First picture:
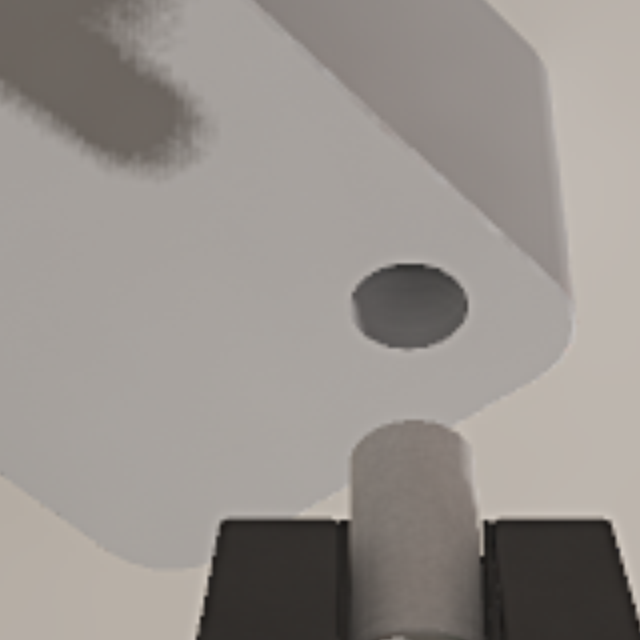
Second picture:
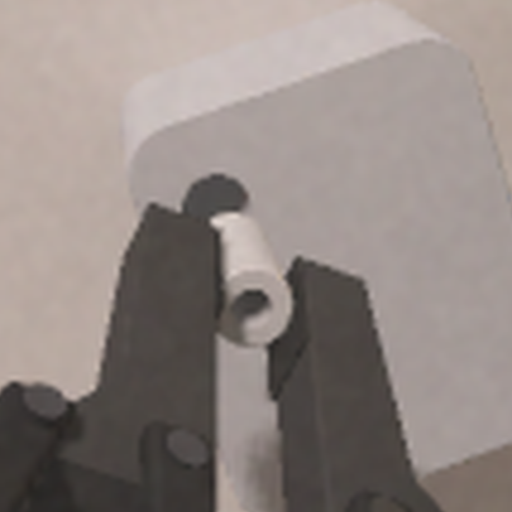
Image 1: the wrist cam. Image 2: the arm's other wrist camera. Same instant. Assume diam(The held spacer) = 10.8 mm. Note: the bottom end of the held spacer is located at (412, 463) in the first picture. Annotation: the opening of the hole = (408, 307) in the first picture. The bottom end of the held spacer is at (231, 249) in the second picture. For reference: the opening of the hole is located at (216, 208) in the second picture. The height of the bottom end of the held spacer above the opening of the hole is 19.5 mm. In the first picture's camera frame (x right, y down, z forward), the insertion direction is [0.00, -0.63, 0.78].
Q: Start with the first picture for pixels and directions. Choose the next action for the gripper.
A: It's lined up and straight, so guide it straight in.
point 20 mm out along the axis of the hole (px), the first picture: (412, 468)
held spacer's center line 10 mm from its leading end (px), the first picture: (414, 554)
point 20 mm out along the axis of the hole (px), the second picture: (231, 250)
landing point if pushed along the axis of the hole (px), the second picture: (216, 208)
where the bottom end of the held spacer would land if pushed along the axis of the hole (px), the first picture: (408, 306)
